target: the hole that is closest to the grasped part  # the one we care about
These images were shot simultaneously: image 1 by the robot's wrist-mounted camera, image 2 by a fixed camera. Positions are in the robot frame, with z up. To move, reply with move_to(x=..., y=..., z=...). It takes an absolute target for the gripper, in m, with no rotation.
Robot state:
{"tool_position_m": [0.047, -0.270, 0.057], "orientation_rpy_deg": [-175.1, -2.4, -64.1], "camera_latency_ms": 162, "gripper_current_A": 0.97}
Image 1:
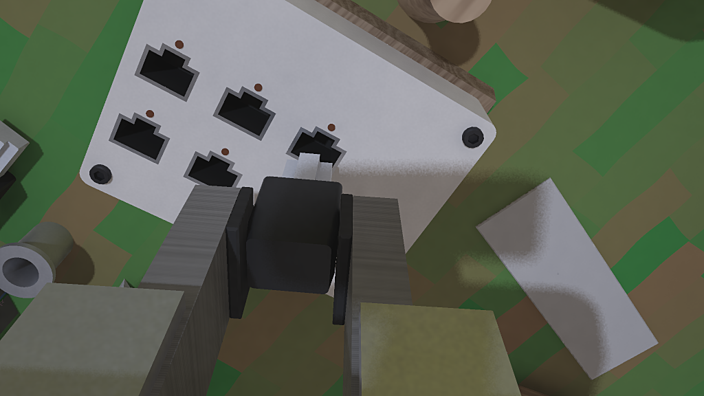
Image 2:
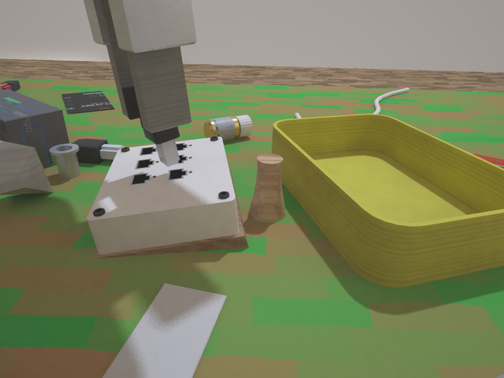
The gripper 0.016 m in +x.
move_to(x=0.063, y=-0.270, z=0.057)
